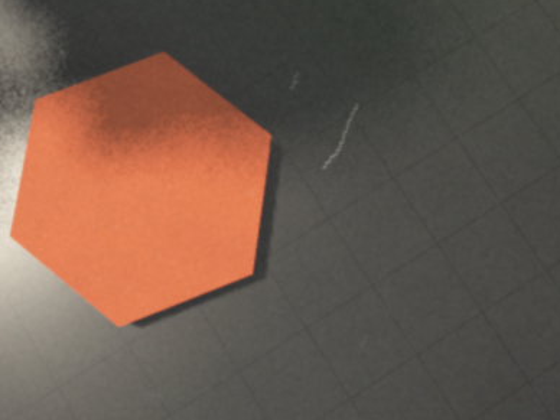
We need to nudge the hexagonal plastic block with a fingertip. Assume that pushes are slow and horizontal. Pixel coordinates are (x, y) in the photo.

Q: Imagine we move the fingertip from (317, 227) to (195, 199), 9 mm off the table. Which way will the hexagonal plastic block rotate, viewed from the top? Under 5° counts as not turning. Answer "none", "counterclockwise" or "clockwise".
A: none
